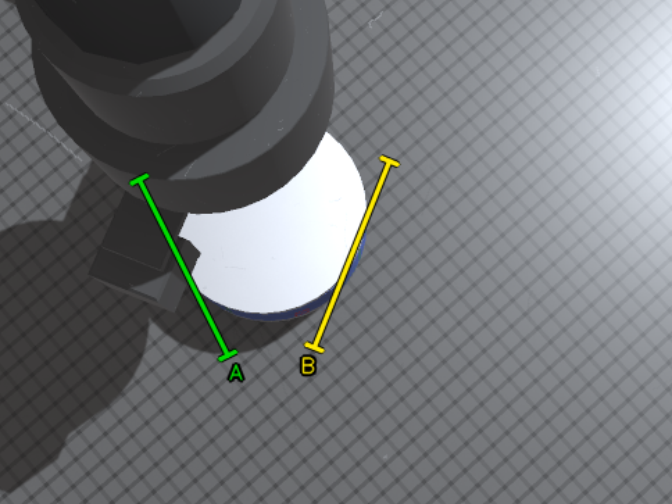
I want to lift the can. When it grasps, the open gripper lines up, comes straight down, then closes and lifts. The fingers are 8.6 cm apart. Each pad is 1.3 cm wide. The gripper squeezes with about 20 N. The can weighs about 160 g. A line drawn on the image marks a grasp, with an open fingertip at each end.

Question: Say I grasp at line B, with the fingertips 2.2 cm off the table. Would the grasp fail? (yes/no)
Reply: yes
